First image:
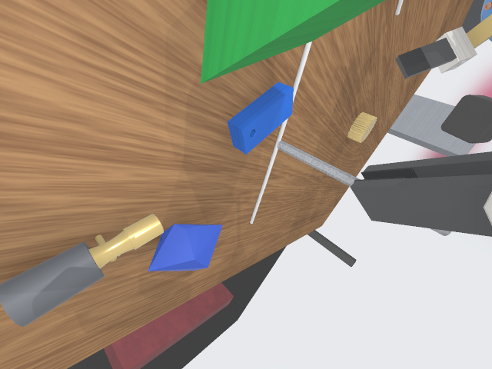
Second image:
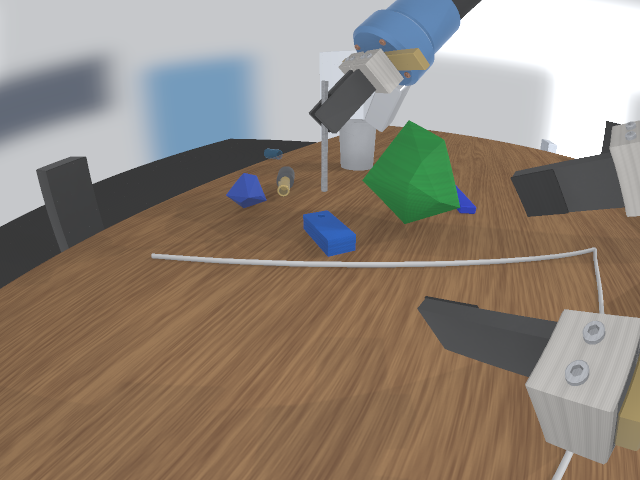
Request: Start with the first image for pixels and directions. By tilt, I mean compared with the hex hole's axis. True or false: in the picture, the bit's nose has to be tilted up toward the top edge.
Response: True
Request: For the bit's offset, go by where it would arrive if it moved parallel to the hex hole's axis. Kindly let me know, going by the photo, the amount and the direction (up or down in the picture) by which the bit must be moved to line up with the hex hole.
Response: Down, 2 mm
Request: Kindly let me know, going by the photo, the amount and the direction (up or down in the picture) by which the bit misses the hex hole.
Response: Up, 2 mm
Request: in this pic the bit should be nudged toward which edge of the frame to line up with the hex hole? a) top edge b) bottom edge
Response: b
